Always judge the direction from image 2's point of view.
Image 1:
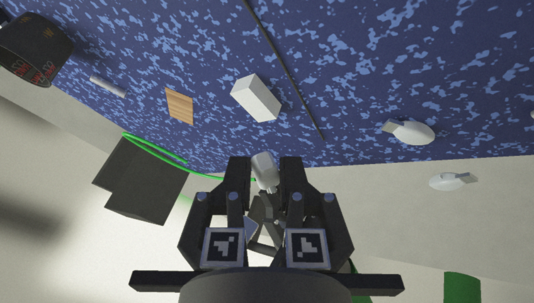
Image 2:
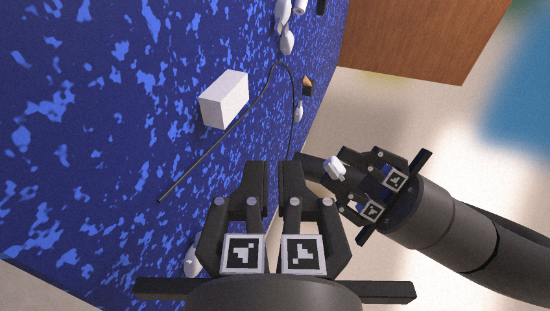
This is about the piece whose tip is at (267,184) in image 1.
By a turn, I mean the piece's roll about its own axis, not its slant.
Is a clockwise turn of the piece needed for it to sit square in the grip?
No
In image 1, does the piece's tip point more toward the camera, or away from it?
Away
